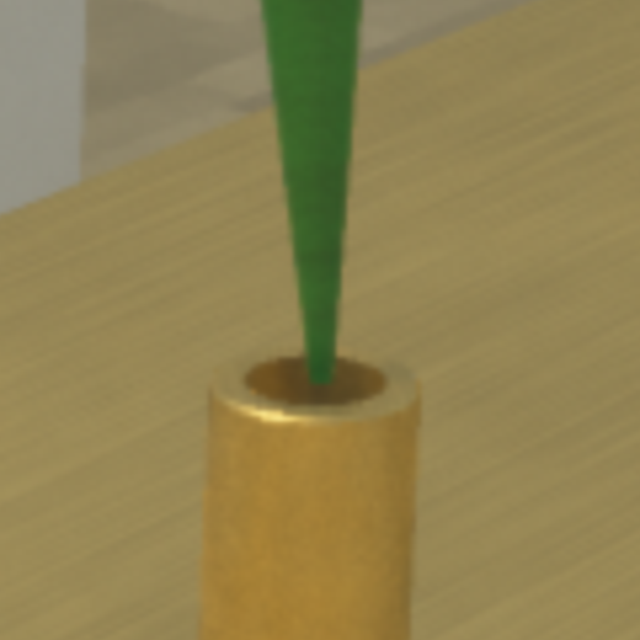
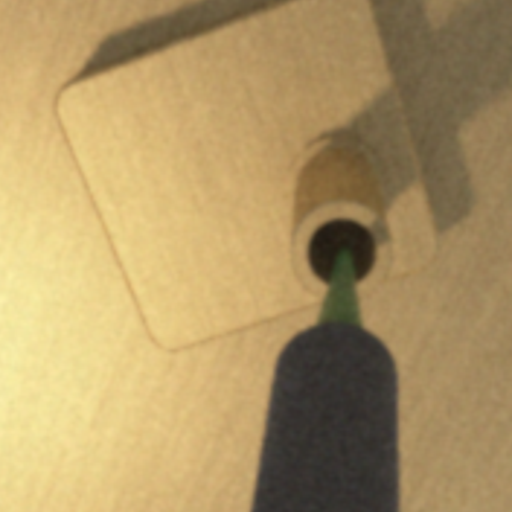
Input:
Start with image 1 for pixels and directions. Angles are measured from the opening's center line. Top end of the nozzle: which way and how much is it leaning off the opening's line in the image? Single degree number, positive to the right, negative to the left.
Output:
-4°
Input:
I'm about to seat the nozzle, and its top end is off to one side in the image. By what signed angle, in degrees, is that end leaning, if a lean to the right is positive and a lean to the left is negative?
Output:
-4°
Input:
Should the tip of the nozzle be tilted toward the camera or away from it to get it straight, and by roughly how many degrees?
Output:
Toward the camera, 6°
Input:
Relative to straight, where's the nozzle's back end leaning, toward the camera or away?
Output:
It's leaning toward the camera.
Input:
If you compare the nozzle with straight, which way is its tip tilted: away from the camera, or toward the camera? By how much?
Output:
Away from the camera, 6 degrees
